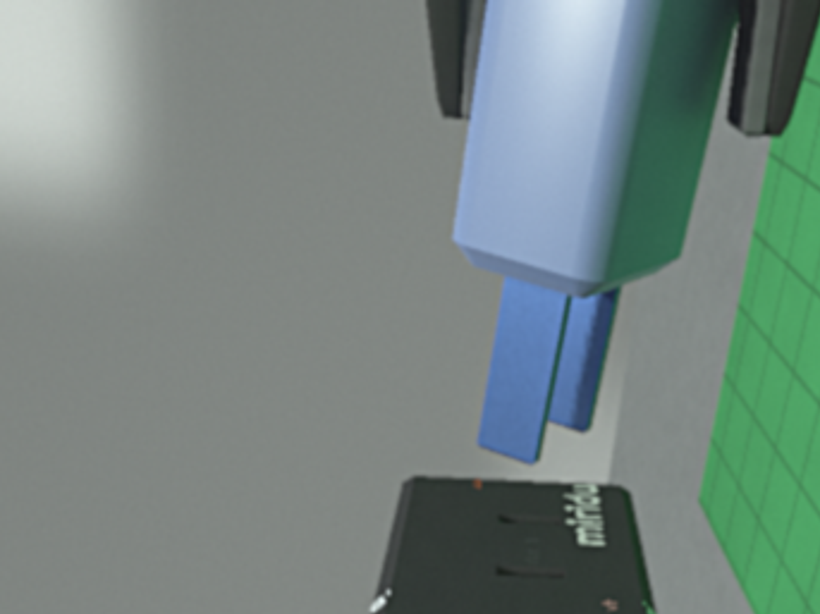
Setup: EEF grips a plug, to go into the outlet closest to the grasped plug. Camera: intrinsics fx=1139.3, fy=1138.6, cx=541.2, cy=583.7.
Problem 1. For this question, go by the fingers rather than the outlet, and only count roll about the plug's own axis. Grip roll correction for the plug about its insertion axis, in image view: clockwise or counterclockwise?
counterclockwise
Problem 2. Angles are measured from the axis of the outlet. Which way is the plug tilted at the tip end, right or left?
Left
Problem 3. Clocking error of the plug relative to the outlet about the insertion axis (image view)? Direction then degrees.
CW 27 deg
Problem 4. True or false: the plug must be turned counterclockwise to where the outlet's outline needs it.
True
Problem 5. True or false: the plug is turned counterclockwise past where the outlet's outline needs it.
False
